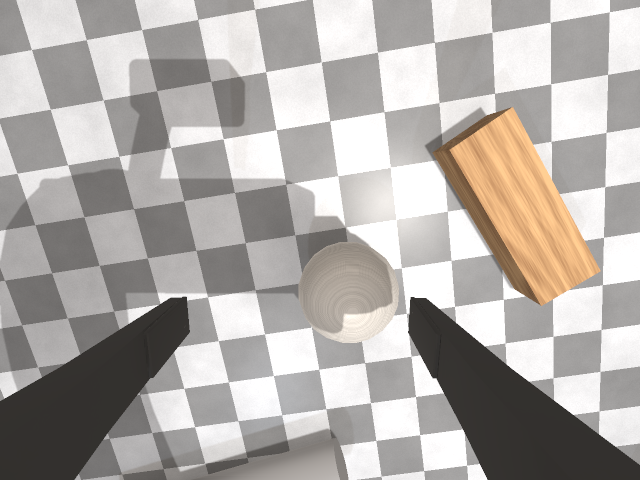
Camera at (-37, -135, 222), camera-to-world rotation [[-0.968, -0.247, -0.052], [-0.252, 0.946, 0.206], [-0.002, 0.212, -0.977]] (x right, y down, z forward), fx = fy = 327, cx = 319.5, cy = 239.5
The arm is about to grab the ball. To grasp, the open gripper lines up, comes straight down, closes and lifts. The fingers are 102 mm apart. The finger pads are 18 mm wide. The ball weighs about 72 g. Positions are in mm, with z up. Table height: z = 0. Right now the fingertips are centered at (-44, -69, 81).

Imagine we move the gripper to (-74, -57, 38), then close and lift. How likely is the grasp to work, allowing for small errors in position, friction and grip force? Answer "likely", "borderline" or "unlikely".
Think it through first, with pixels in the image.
Open fingertips: (262, 312) and (431, 313)
Their height above the table: 38 mm
Way in: clear.
The fingers overlap it by 23 mm from their tips.
Width at the pads: 58 mm
Once gripped, the pads press on it about 10° from head-on.
Weight: about 72 g
Center of mass: (348, 291), 11 mm horizontally from the middle of where it's gripped
The pads can hold that.
Answer: likely
